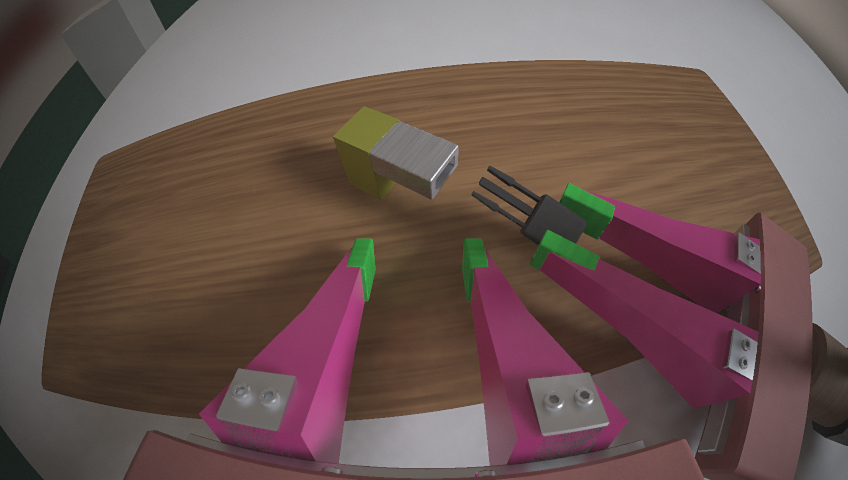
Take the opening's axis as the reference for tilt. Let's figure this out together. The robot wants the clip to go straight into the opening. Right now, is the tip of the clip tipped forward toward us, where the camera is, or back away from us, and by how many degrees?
Forward toward us, 9 degrees.
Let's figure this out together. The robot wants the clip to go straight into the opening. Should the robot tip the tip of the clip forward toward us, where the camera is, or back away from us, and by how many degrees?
Back away from us, 9 degrees.
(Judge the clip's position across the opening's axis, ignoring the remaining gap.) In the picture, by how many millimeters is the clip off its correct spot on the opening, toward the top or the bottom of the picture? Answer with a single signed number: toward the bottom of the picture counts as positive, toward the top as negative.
-3 mm
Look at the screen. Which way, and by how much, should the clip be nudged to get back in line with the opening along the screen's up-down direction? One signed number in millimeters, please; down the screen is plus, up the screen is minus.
+3 mm
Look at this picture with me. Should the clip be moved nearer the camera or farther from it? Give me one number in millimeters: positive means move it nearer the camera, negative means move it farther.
-3 mm
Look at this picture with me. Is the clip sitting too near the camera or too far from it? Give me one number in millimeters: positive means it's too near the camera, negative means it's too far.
+3 mm
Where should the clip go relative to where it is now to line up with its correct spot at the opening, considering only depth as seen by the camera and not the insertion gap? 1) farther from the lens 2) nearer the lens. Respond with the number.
1
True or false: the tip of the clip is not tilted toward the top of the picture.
False
